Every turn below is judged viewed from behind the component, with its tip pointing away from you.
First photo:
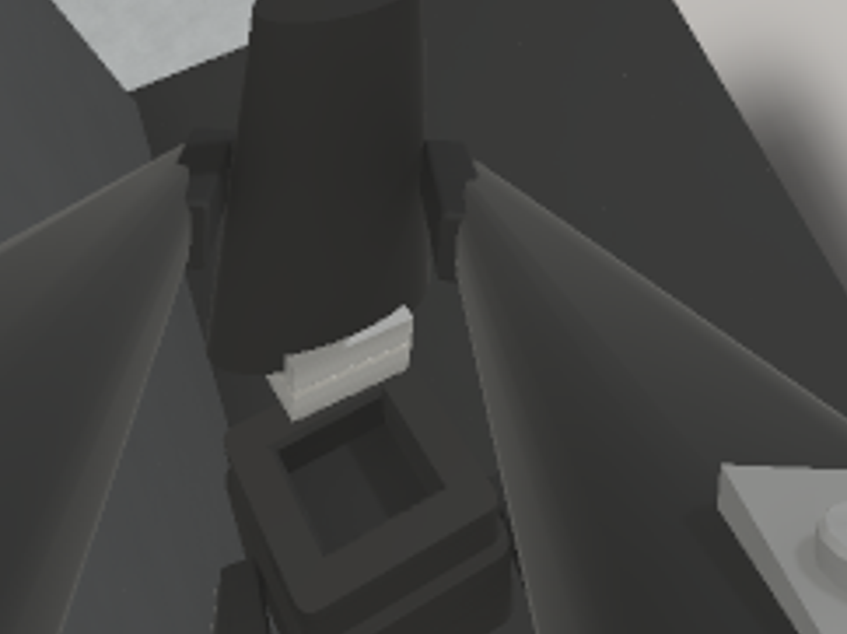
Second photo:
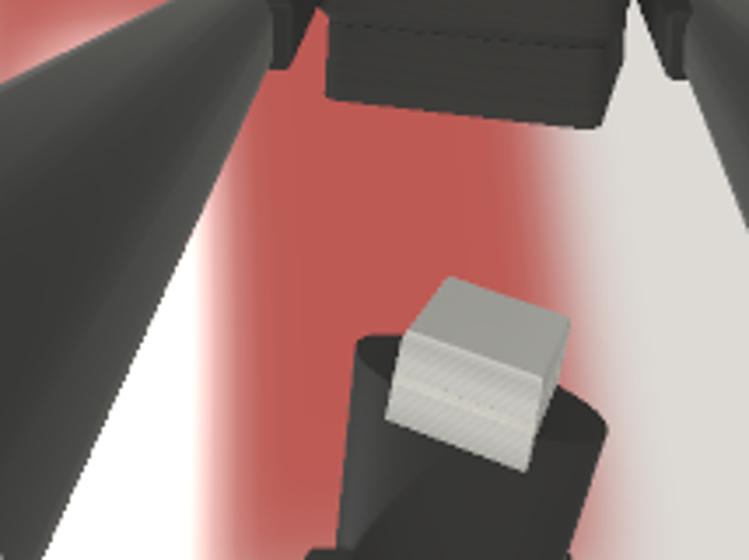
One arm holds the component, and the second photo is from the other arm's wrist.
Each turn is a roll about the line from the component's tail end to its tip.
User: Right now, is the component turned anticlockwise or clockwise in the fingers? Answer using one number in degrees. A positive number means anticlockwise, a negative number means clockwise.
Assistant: 31
